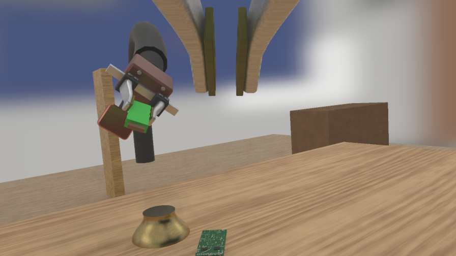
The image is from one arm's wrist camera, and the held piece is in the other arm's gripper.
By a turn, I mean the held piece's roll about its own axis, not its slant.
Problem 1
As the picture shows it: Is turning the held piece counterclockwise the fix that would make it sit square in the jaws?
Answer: No
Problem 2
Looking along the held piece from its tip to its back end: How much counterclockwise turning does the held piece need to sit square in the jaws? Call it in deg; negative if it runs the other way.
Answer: -16
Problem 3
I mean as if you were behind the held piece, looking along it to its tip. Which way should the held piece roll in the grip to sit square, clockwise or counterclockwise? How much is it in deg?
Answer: 16 deg counterclockwise
